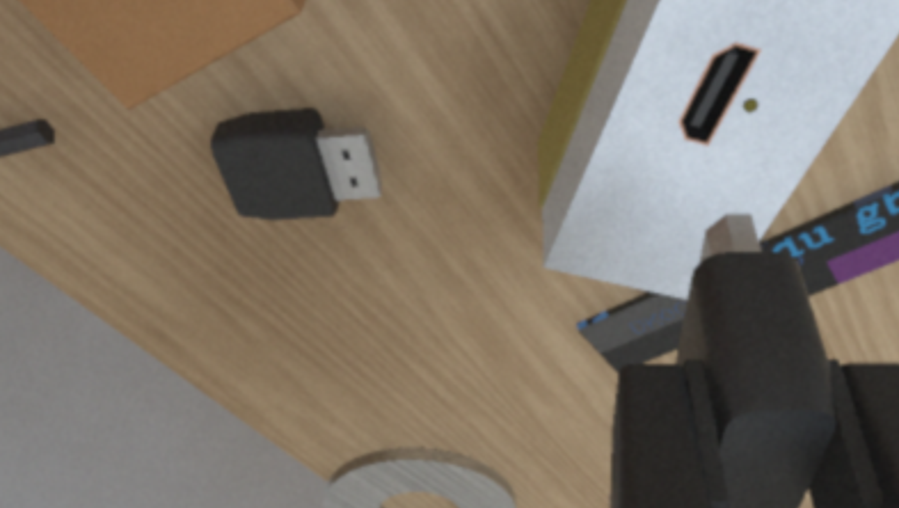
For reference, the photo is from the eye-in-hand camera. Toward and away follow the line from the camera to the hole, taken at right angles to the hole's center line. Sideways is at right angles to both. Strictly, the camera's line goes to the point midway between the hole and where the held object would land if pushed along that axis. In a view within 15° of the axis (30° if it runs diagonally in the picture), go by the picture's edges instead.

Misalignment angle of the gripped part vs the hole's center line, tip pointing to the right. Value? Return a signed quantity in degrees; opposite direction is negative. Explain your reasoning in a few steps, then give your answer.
Tip at (718, 261)
20 mm back along its center line: (750, 403)
If it were straight, that would be at (750, 403)
The difference has a component of 0.0 px to the left
At about 10.73 px/mm, that's 0.0 / 10.73 = 0.0 mm
Its tail end leans asin(0.0 / 20) = 0° that way
Answer: 0

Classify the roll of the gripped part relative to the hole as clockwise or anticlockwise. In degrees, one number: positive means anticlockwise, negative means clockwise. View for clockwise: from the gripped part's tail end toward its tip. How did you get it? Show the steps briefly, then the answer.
Across its tip, its midline runs from (698, 261) to (739, 261)
Matched to the hole, that would run from (700, 257) to (737, 265)
So it's rolled about 17° anticlockwise
Answer: 17

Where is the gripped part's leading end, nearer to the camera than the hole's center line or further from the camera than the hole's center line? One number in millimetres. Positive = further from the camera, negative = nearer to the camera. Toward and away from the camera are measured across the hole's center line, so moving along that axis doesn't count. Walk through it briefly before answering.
Tip at (718, 261), hole at (714, 94)
Gap along the axis ≈ 29.6 mm
Pushed straight in, it lands at (685, 112)
Its miss has a component of 8.5 px further from the camera
Scale that way ≈ 6.31 px/mm
Offset = 8.5 / 6.31 = 1.3 mm
Answer: 1.3
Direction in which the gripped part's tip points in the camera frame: [0.01, -0.75, 0.67]
